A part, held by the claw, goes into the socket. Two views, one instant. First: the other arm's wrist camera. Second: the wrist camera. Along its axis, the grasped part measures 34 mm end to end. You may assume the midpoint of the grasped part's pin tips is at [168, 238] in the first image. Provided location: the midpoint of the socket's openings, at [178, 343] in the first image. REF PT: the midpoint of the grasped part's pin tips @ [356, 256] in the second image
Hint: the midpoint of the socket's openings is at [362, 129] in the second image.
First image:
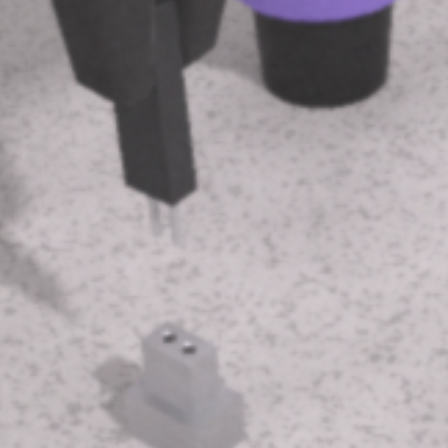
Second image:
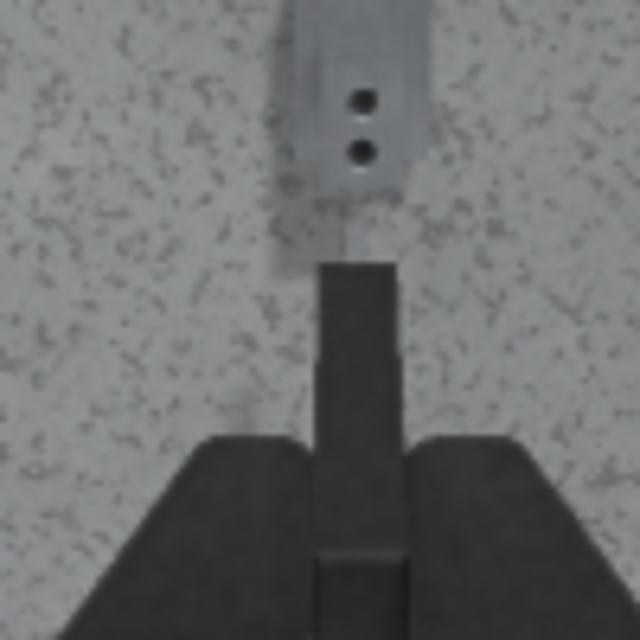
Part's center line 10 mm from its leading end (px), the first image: [159, 171]
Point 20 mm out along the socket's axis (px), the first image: [167, 215]
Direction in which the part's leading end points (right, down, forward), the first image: [0.12, 0.77, 0.63]
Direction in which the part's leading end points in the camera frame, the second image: [-0.01, -0.39, 0.92]
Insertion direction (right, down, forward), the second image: [0.00, -0.35, 0.94]
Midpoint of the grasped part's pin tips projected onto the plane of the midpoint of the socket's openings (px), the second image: [356, 138]
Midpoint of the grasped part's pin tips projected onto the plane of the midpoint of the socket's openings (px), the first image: [177, 339]
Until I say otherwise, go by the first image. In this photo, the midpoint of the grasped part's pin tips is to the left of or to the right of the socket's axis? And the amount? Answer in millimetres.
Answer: 0 mm
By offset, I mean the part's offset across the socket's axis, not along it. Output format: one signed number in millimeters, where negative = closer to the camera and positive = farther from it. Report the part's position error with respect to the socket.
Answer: 1
